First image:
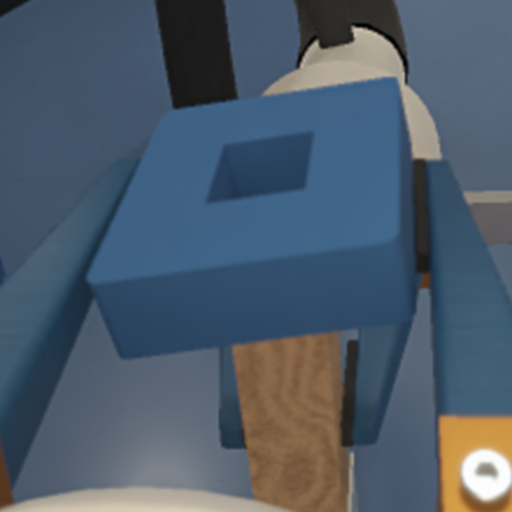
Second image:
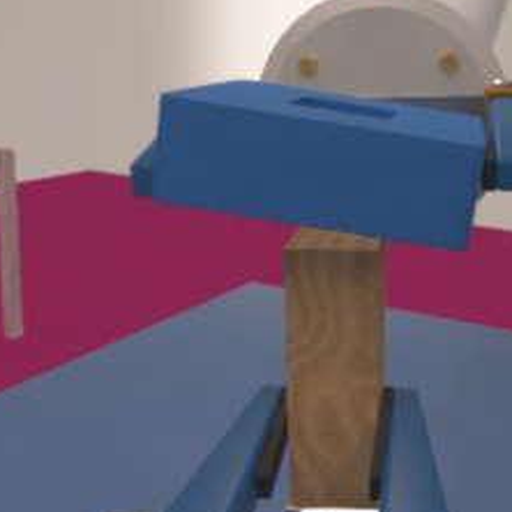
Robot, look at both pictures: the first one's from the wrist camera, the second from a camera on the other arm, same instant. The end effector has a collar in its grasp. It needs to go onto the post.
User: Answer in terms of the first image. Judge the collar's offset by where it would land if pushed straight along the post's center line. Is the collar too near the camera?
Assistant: No
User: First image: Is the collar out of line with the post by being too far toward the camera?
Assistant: No
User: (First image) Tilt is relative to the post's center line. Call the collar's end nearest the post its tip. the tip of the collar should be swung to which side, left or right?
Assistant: left
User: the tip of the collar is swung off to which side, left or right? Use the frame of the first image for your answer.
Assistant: right
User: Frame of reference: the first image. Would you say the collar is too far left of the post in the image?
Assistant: No
